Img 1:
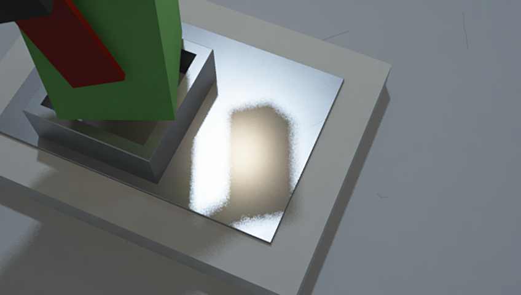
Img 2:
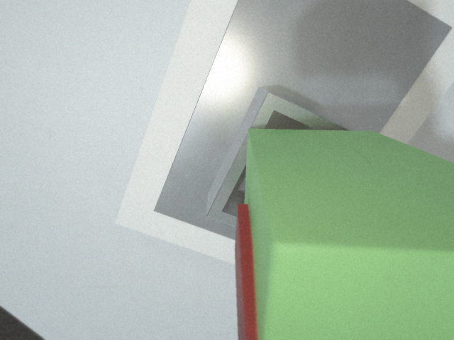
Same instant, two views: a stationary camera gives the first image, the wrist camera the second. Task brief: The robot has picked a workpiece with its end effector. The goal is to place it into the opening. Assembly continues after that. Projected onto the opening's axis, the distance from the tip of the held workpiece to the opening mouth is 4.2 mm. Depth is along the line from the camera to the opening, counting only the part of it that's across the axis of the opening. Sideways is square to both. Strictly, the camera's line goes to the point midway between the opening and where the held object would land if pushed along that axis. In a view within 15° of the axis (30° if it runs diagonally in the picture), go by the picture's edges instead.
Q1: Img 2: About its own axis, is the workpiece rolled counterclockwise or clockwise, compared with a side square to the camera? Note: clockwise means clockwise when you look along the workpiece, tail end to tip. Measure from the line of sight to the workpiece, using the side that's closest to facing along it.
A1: Clockwise

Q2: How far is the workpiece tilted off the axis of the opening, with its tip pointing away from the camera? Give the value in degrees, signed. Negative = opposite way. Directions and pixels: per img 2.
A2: 4

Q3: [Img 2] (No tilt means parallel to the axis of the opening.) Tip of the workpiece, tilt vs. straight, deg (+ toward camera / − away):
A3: -4°

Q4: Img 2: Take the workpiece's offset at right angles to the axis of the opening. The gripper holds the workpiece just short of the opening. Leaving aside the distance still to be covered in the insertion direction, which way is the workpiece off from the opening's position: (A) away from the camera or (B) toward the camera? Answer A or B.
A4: B

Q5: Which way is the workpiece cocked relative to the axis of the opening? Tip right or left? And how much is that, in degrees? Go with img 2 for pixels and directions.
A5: 3° right

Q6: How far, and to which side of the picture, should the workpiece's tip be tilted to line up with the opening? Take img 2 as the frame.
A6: 3° to the left

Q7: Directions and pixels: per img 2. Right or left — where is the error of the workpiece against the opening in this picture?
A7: Right

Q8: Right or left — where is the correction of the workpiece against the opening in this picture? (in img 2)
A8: Left

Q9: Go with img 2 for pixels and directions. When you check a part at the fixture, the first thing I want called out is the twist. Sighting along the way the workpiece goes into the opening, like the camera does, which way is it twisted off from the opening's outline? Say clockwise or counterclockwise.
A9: counterclockwise

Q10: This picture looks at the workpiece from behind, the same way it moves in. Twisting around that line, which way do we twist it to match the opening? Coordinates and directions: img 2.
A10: Clockwise.
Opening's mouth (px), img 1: [120, 79]
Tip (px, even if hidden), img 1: [123, 74]
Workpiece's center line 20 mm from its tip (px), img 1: [115, 44]
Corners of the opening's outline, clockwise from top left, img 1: [99, 18], [197, 54], [143, 146], [40, 104]
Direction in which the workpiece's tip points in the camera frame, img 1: [-0.02, 0.52, 0.85]
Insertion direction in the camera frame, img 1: [0.00, 0.46, 0.89]
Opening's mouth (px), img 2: [296, 185]
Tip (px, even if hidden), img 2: [301, 185]
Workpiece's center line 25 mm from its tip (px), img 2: [321, 217]
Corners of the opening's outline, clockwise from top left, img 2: [274, 109], [378, 158], [315, 246], [221, 211]
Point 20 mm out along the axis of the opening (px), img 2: [313, 210]
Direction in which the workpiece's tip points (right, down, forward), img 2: [0.06, -0.34, 0.94]
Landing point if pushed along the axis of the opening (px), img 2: [298, 181]
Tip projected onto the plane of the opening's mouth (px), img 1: [125, 80]
